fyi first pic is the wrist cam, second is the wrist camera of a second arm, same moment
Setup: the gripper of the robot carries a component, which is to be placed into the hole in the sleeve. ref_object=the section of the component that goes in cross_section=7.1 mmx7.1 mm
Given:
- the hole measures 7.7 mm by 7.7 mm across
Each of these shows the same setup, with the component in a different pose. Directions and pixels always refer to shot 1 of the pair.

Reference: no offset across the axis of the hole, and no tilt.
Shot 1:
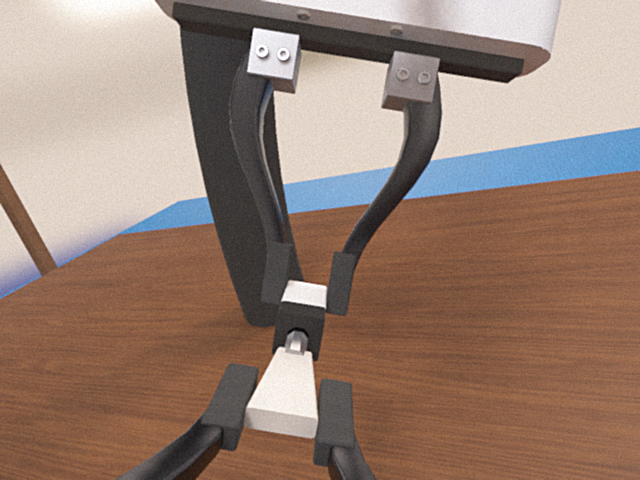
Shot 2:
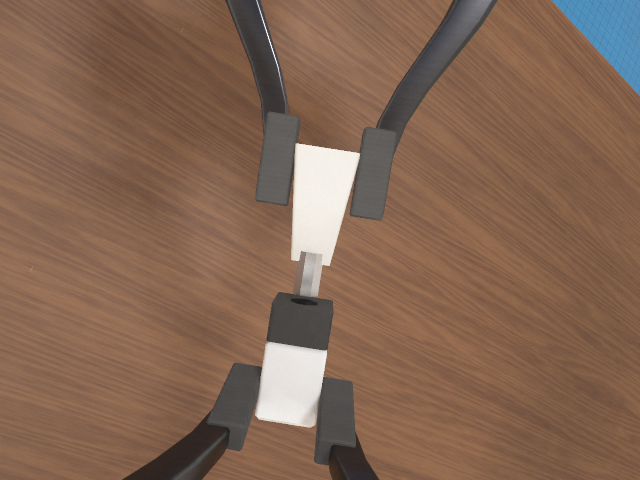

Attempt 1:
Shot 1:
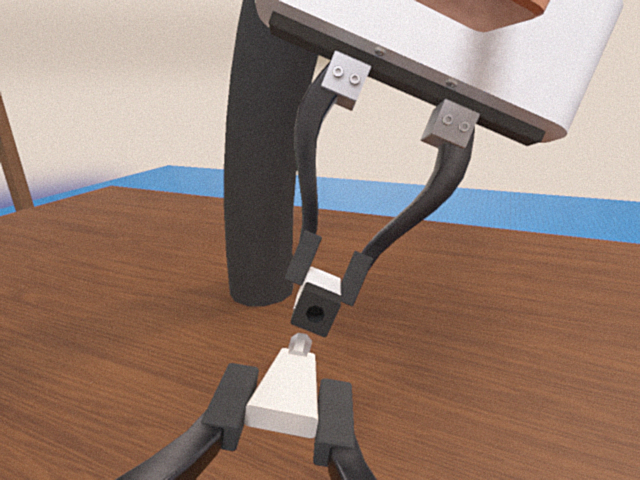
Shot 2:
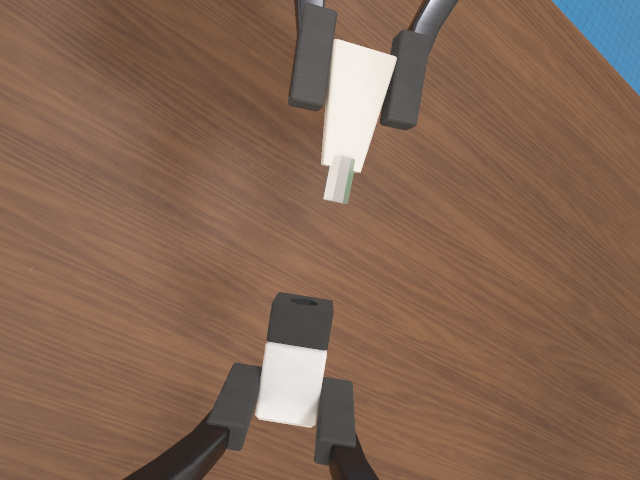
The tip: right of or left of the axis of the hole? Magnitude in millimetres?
left, 3.6 mm

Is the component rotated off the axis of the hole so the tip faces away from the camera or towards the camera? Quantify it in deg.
away, 1 degree

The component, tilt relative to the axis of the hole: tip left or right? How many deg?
right, 2 degrees

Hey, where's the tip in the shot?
(301, 342)

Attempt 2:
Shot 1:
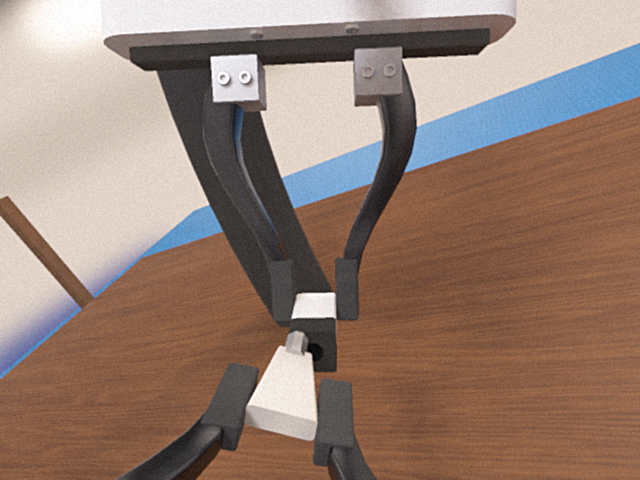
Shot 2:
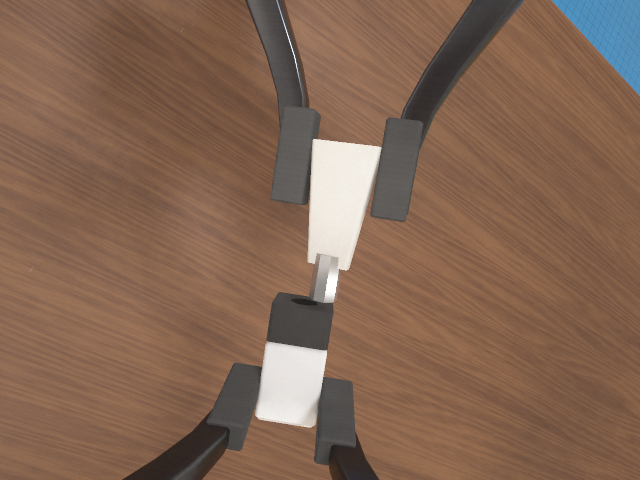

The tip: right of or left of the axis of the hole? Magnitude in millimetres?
left, 6.1 mm

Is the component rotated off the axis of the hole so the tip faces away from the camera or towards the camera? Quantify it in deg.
away, 3 degrees

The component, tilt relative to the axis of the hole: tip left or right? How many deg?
right, 1 degree

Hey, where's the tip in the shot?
(297, 340)

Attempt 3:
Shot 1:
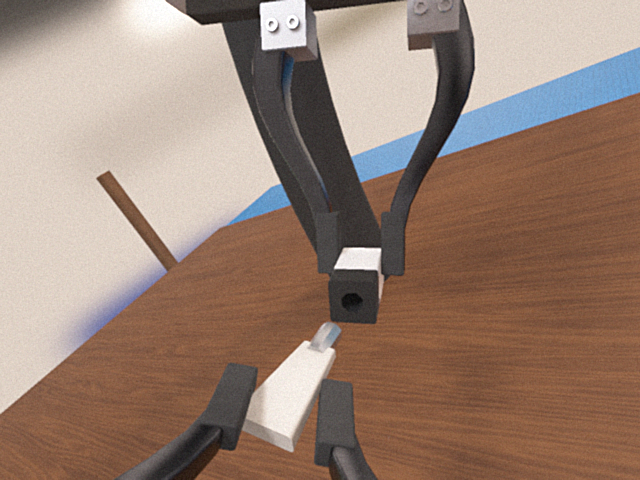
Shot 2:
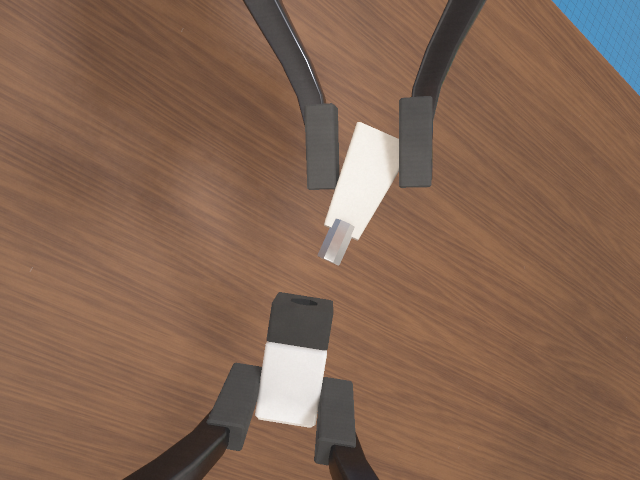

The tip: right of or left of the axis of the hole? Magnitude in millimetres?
left, 3.5 mm

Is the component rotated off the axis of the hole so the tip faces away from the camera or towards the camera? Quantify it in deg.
towards, 13 degrees

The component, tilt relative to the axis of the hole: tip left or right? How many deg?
right, 12 degrees

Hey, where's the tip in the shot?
(332, 330)

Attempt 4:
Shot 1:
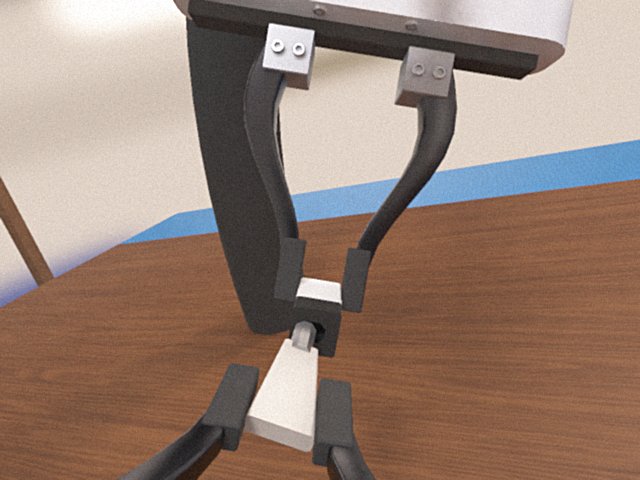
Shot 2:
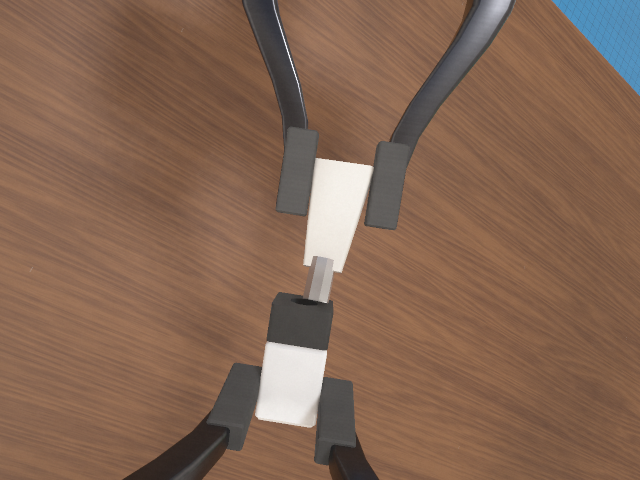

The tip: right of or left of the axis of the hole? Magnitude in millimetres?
left, 3.2 mm

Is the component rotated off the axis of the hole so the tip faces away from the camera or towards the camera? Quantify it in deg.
towards, 13 degrees

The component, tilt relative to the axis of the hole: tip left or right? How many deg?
right, 3 degrees

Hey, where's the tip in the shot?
(305, 329)

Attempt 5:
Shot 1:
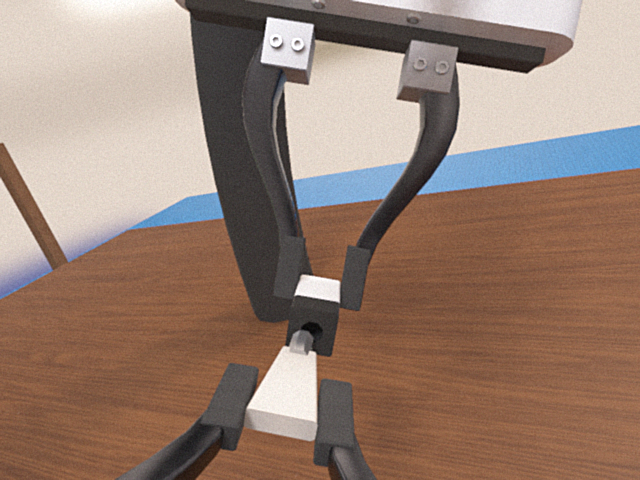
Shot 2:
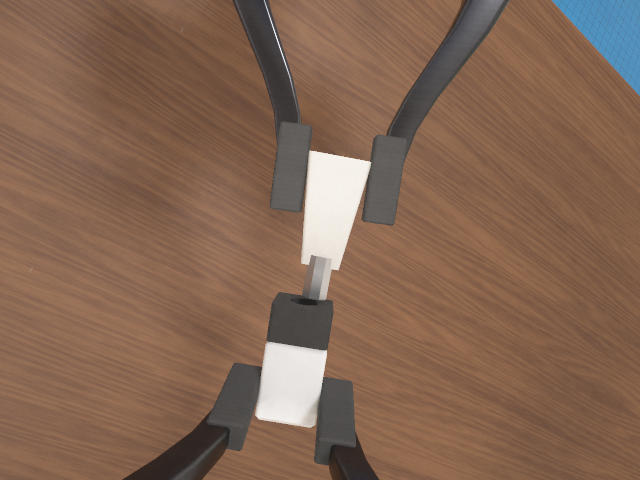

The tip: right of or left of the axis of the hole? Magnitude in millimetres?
left, 2.5 mm

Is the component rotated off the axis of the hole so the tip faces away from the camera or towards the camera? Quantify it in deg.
towards, 1 degree

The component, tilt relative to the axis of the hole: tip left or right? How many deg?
right, 2 degrees

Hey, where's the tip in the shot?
(302, 339)
